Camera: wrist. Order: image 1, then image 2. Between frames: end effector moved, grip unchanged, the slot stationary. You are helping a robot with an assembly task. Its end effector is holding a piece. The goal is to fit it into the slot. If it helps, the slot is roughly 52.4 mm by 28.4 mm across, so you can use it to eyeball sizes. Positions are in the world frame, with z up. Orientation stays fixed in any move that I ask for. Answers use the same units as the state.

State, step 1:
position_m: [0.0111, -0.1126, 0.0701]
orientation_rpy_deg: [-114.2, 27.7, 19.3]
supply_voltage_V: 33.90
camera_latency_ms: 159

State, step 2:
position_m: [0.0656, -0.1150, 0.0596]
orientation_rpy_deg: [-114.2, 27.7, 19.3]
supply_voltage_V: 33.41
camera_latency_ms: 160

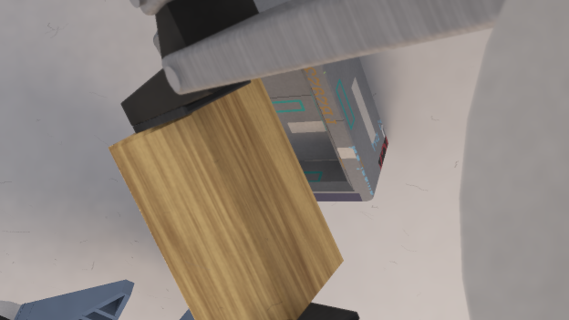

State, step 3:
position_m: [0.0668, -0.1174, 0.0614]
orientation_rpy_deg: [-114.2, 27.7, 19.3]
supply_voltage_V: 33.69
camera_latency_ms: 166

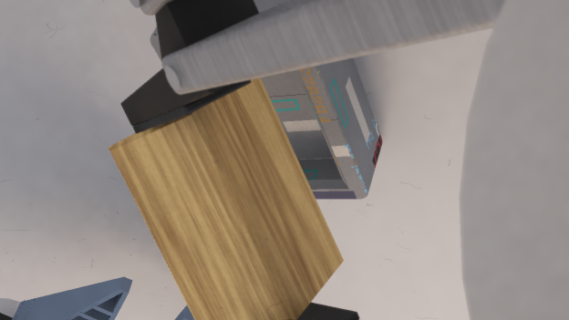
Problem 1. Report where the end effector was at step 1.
[0.0111, -0.1126, 0.0701]
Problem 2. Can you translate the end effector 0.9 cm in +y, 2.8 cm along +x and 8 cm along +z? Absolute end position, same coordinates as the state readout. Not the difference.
[0.0948, -0.1084, 0.1414]
